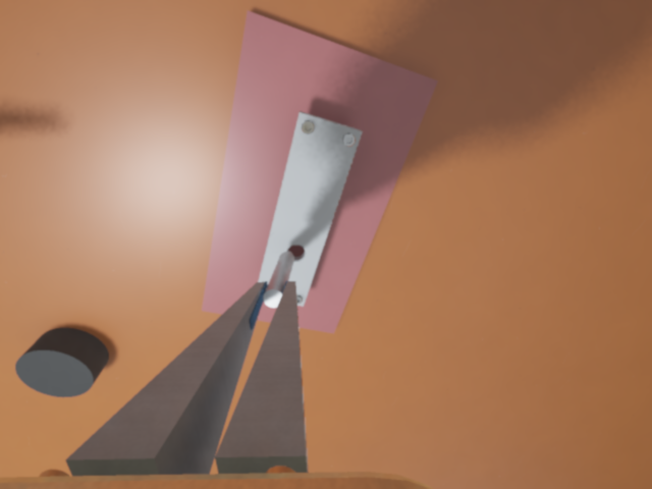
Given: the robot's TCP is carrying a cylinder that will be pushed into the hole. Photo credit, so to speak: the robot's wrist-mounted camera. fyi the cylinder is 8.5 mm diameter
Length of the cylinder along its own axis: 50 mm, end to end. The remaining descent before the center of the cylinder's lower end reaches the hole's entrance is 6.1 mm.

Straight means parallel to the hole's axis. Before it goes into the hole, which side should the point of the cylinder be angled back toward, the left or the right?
It should be angled back toward the left.

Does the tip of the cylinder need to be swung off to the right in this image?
No.

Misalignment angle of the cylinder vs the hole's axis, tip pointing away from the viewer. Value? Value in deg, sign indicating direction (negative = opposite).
8.8

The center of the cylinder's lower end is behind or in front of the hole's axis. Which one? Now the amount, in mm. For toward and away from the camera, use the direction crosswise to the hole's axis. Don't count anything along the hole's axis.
in front, 1.7 mm

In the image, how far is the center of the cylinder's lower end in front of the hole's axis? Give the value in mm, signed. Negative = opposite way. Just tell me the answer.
1.7

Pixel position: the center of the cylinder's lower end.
(288, 255)

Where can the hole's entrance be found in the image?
(296, 253)

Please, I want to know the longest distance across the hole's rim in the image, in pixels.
18 px

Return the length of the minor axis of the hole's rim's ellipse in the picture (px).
15 px

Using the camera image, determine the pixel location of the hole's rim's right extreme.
(305, 253)

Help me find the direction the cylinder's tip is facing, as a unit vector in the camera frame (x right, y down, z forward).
[0.01, -0.33, 0.94]

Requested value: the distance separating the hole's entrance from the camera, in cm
18.6 cm

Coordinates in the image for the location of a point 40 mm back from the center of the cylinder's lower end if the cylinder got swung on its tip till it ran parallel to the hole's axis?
(285, 299)

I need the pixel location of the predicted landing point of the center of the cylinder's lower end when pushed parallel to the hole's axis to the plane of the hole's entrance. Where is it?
(288, 250)
